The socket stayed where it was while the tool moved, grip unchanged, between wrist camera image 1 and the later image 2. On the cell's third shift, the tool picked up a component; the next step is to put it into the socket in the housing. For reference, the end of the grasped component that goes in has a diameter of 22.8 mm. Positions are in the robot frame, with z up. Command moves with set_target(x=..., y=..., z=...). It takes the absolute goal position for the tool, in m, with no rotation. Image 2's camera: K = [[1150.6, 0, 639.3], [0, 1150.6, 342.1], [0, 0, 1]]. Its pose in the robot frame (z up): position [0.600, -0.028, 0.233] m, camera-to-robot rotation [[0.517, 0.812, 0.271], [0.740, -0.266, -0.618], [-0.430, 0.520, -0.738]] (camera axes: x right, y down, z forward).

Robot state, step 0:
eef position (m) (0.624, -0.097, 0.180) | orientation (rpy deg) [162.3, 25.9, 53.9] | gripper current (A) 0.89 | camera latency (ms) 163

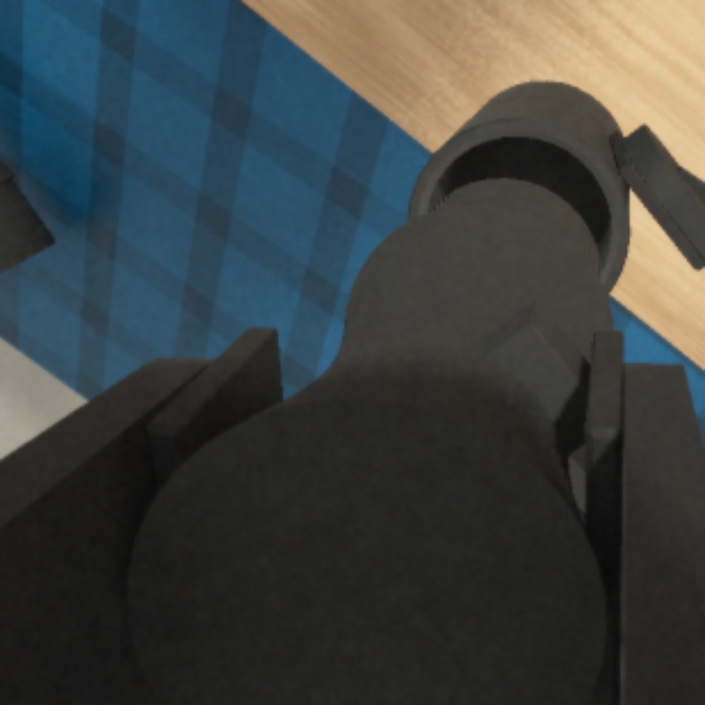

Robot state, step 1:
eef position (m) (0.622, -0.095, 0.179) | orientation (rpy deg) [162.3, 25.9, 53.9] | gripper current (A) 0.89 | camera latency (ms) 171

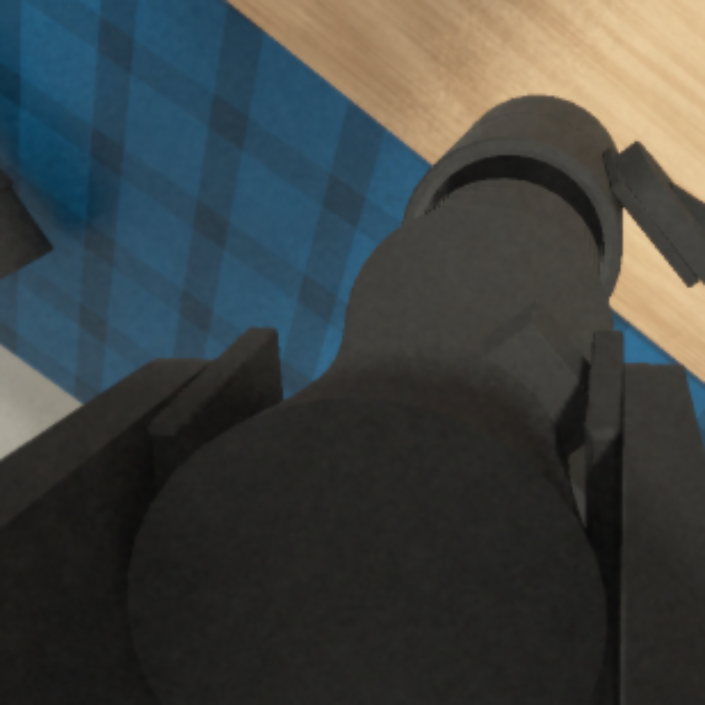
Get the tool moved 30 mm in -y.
set_target(x=0.622, y=-0.125, z=0.179)

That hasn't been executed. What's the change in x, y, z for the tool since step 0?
(-0.002, 0.002, -0.001)
